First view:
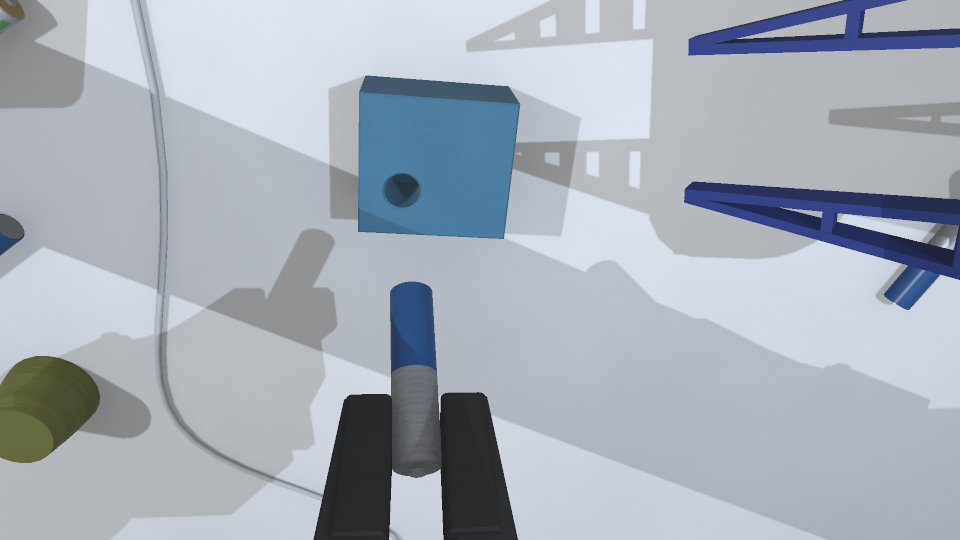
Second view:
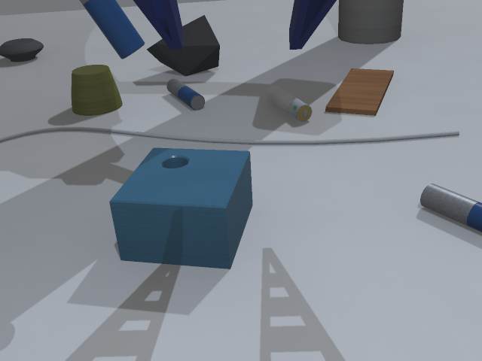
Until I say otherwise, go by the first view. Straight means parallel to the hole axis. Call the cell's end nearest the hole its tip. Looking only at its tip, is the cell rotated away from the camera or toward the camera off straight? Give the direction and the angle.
Toward the camera, 29°

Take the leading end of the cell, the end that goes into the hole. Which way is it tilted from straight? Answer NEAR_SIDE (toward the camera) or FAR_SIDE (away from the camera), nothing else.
NEAR_SIDE

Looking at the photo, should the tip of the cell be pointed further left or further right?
It should be pointed further right.

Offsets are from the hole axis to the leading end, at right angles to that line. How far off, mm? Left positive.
-3 mm

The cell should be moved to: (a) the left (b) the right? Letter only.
a

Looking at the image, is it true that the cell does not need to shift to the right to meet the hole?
Yes

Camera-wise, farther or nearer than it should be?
Farther

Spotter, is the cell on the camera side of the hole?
No
